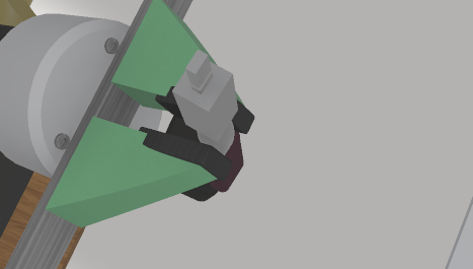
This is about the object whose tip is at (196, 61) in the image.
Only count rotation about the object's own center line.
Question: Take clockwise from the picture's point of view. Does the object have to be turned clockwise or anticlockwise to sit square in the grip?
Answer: Anticlockwise
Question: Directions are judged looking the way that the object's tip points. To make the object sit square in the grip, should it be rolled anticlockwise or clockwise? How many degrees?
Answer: 7° clockwise
